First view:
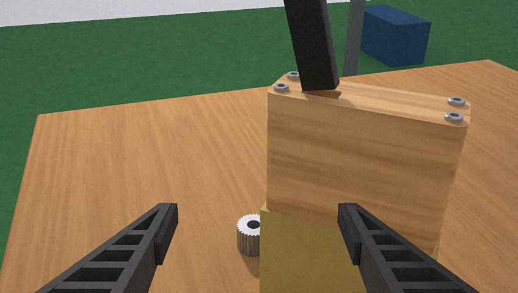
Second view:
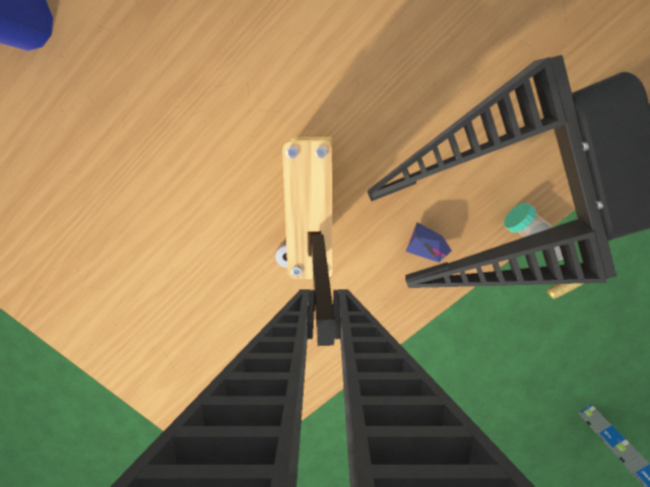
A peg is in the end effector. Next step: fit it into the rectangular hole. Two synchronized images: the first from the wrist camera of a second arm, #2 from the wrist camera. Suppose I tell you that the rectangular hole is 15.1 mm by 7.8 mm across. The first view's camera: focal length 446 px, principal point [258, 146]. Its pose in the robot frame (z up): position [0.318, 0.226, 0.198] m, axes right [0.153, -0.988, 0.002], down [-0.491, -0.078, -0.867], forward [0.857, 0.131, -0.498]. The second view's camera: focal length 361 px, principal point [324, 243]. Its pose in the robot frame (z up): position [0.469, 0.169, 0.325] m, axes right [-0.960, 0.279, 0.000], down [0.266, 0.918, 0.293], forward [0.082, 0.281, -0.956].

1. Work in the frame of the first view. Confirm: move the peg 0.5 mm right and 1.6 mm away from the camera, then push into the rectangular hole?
Not yet. Swing the peg's tail end 14° right, pivoting on its tip. Then make that move, and slide it straight in.
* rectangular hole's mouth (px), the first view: [321, 92]
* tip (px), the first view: [321, 86]
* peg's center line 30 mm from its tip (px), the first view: [307, 14]
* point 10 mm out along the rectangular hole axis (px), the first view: [323, 69]
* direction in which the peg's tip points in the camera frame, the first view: [0.23, 0.86, 0.45]
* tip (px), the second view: [317, 245]
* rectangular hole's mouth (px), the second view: [314, 243]
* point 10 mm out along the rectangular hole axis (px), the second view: [314, 249]
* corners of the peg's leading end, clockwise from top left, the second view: [311, 234], [323, 234], [323, 256], [311, 256]
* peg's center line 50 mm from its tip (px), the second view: [323, 301]
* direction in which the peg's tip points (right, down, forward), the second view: [-0.07, -0.50, 0.86]
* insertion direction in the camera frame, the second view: [0.00, -0.29, 0.96]
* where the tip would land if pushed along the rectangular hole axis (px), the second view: [317, 244]
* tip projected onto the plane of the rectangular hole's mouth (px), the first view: [320, 93]
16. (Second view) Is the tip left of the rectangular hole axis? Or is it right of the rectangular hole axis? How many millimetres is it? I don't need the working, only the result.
right, 1.7 mm
